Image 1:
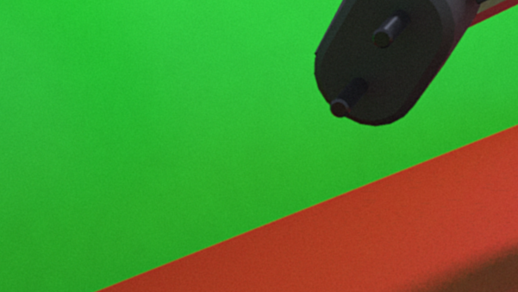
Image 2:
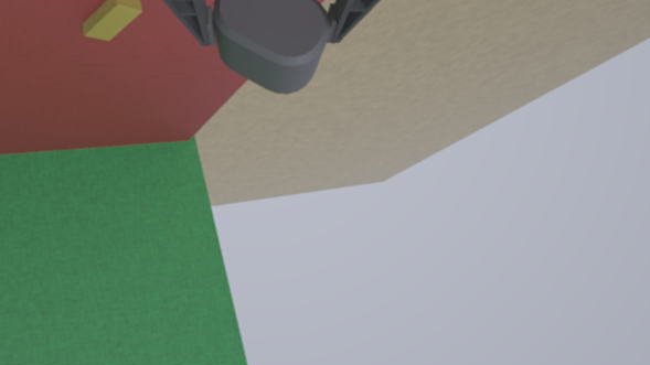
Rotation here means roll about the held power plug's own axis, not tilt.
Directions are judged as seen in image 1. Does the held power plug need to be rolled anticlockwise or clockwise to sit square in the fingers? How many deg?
clockwise, 31 degrees

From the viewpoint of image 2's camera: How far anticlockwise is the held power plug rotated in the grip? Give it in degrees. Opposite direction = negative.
-31

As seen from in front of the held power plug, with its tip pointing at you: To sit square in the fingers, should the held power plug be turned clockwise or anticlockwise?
clockwise

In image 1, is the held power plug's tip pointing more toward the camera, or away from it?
toward

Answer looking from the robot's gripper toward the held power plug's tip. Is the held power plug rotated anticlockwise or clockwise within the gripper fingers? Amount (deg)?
clockwise, 31 degrees
